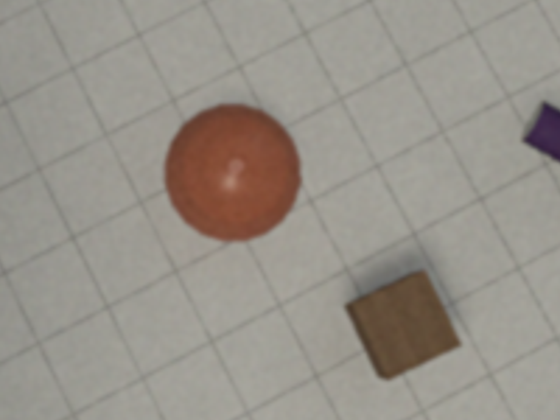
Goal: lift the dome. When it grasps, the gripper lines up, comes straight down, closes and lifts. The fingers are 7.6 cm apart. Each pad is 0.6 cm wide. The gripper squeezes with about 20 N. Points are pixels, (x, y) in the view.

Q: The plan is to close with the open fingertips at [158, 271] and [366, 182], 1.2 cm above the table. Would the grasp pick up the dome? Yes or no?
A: No
